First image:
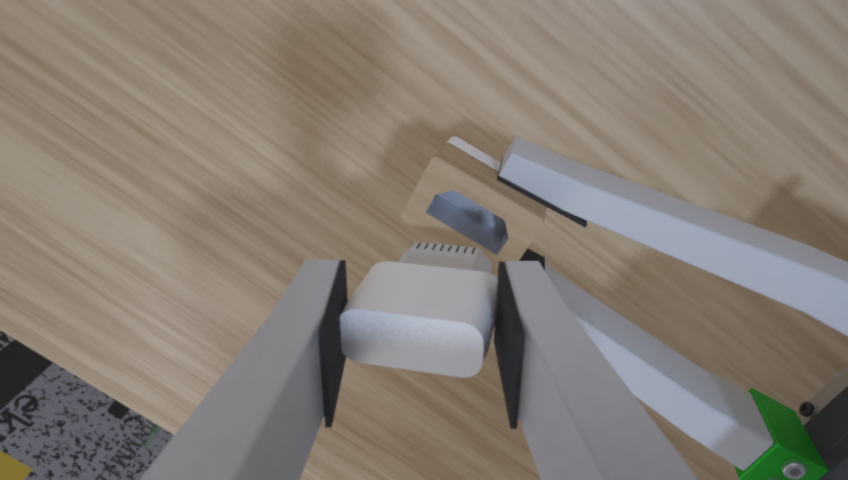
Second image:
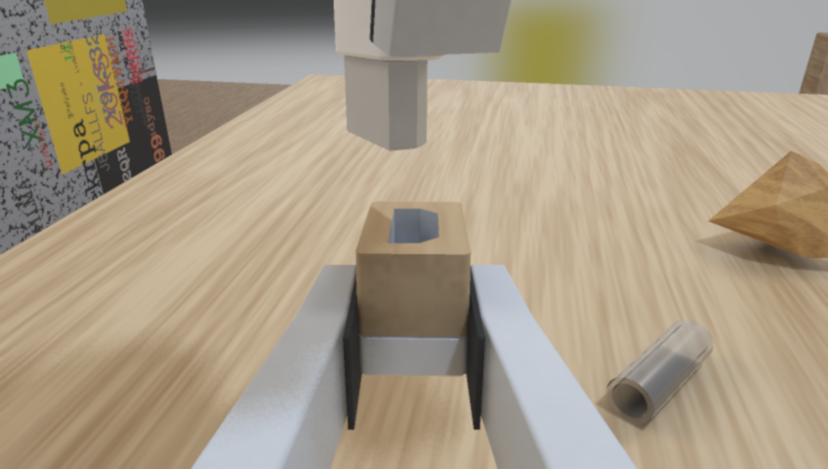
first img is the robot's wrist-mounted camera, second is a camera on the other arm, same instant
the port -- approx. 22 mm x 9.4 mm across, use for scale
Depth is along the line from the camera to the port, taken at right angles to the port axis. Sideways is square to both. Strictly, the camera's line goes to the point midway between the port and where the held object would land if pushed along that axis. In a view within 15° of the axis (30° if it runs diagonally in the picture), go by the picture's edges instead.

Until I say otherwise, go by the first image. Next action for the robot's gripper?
Twist the grasped plug 27.2° clockwise, as seen from its back end. Shift the grasped plug 5.1 mm nearer to the camera. Then slide it straight in.
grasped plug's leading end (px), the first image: (447, 261)
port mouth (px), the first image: (470, 219)
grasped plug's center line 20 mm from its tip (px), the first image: (428, 301)
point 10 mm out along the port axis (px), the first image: (463, 233)
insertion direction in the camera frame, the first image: [0.24, -0.37, 0.90]
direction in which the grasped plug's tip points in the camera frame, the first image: [0.23, -0.38, 0.90]
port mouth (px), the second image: (414, 224)
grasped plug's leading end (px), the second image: (388, 138)
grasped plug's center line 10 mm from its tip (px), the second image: (387, 84)
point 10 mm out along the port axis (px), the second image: (414, 175)
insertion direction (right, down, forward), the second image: [0.00, 0.94, 0.33]
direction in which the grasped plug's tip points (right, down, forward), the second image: [0.00, 0.94, 0.34]
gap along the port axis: 17.0 mm
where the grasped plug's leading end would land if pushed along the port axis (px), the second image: (389, 224)
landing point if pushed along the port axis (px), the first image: (460, 235)
